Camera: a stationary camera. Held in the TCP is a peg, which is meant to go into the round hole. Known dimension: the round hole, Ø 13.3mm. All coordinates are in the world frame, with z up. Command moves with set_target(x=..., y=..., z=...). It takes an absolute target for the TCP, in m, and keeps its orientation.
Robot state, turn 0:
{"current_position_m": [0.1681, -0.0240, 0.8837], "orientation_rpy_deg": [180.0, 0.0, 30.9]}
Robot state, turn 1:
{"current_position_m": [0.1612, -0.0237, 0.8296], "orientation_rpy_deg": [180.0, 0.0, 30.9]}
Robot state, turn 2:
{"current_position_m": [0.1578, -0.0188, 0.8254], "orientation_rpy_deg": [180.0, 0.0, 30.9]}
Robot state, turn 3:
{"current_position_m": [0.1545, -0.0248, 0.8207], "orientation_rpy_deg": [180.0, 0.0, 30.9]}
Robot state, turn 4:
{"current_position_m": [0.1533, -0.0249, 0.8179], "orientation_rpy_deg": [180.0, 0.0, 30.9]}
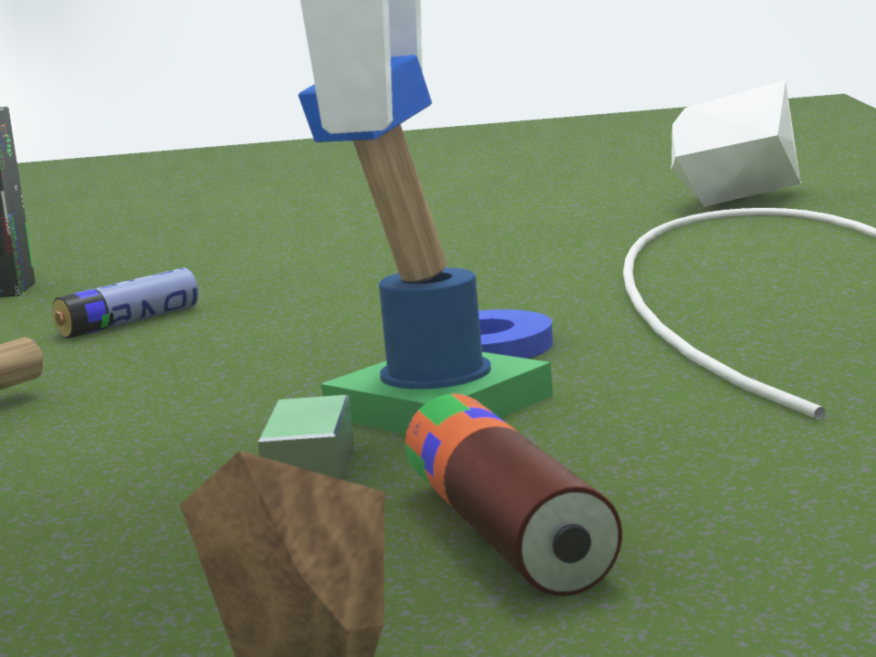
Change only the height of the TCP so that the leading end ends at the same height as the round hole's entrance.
set_target(x=0.1533, y=-0.0249, z=0.8163)

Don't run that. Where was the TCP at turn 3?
[0.1545, -0.0248, 0.8207]

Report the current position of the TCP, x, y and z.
[0.1533, -0.0249, 0.8179]
